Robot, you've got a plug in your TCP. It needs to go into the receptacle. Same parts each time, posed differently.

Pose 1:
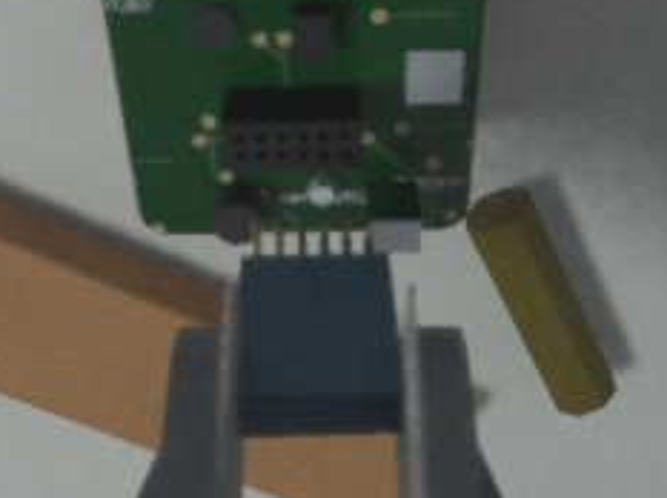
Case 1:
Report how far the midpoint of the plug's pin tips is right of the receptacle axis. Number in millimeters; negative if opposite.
2.5
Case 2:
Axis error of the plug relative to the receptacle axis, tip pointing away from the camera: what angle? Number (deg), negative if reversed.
0
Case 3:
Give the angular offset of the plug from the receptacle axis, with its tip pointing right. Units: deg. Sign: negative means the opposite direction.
-2
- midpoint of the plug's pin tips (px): (312, 232)
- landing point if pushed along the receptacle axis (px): (313, 170)
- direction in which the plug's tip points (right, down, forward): [-0.06, -0.68, 0.73]
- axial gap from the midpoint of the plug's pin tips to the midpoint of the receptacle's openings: 12.2 mm

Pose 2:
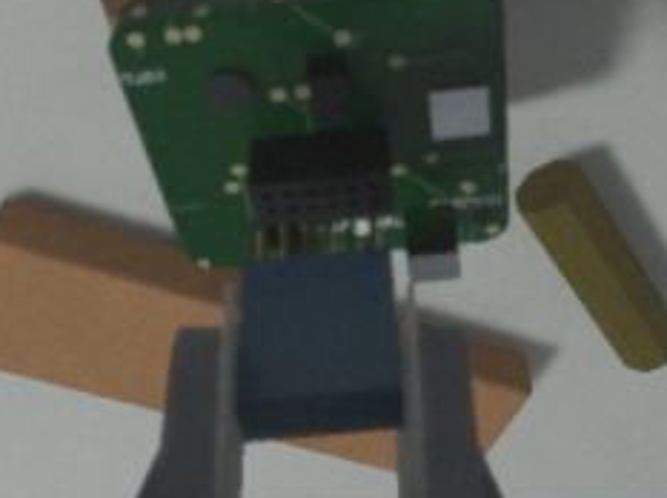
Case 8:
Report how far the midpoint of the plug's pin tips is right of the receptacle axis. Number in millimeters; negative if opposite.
-0.2
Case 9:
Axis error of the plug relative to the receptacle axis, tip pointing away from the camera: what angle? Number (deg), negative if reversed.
9
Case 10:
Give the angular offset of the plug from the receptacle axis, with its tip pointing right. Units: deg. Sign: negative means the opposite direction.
0
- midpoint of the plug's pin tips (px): (320, 231)
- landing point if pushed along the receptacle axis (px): (320, 188)
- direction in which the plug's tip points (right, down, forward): [-0.03, -0.68, 0.73]
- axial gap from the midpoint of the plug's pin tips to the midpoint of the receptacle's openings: 7.0 mm

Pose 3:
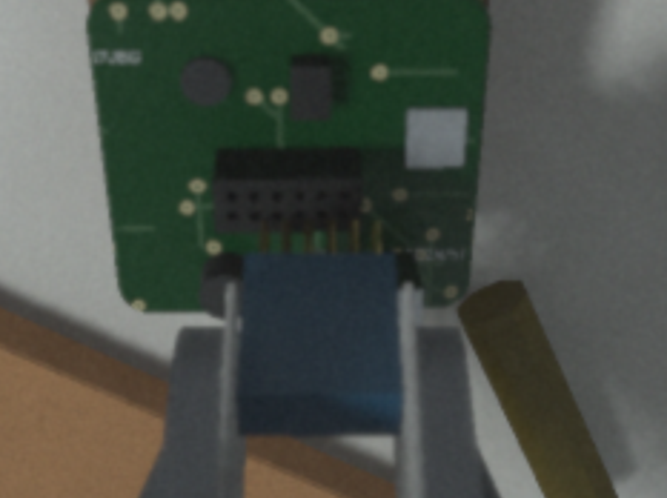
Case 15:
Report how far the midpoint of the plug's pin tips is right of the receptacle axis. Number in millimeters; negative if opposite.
3.6
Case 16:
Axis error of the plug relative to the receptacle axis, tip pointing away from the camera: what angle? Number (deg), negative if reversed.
-9
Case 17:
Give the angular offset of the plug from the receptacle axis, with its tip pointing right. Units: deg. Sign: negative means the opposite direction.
2
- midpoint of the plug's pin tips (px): (320, 231)
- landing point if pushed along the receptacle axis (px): (320, 229)
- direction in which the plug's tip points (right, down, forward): [-0.03, -0.68, 0.73]
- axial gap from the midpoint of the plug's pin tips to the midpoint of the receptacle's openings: 0.6 mm

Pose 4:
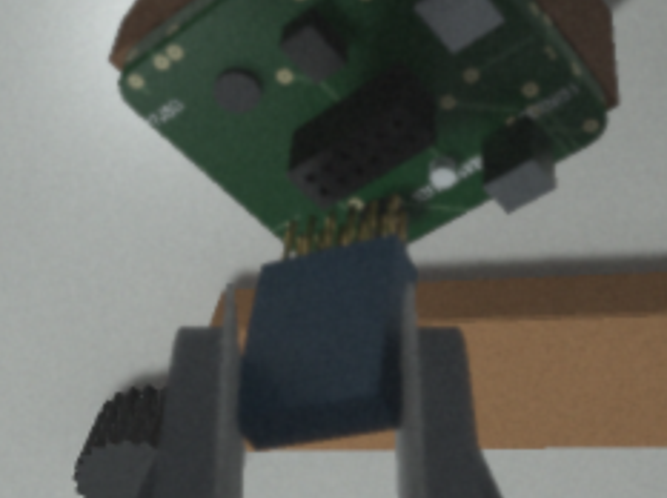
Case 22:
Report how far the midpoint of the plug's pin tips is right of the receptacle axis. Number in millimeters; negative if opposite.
-1.0
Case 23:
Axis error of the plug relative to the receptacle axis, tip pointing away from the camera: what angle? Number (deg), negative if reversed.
-4
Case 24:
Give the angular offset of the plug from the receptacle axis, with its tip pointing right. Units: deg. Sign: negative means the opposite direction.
4
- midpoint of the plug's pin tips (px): (347, 217)
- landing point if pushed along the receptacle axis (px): (349, 186)
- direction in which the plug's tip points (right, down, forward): [0.11, -0.76, 0.64]
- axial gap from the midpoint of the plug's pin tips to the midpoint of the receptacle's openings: 5.5 mm

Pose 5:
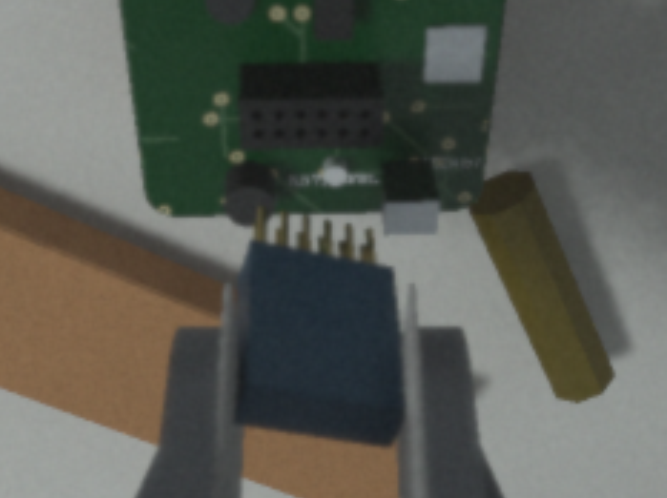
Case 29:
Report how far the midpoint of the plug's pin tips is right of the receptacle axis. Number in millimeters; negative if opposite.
-0.4
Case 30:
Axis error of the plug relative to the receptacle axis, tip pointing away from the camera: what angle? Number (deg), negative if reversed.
-1
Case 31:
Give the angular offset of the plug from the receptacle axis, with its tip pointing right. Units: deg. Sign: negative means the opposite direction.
0
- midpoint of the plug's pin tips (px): (313, 228)
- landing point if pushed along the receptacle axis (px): (310, 172)
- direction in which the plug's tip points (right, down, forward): [-0.06, -0.70, 0.71]
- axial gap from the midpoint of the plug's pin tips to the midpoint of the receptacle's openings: 11.0 mm

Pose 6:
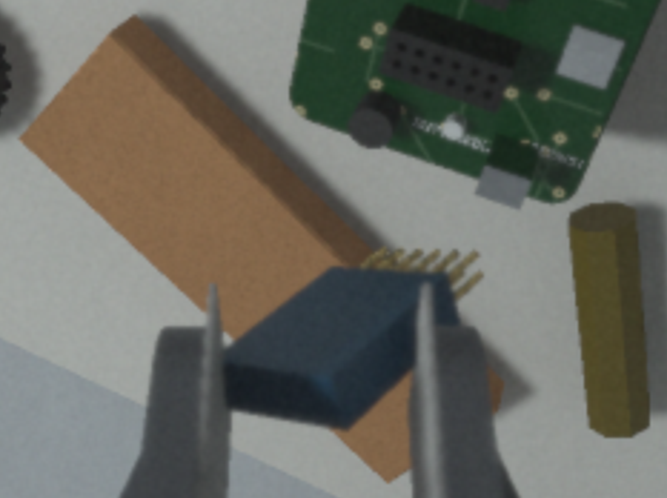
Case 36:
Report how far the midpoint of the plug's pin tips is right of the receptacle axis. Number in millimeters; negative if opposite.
7.4
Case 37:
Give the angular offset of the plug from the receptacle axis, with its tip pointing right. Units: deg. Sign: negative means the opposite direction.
20
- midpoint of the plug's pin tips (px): (431, 262)
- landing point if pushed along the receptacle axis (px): (483, 123)
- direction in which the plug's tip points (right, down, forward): [0.58, -0.48, 0.66]
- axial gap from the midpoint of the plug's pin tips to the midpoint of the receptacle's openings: 32.0 mm
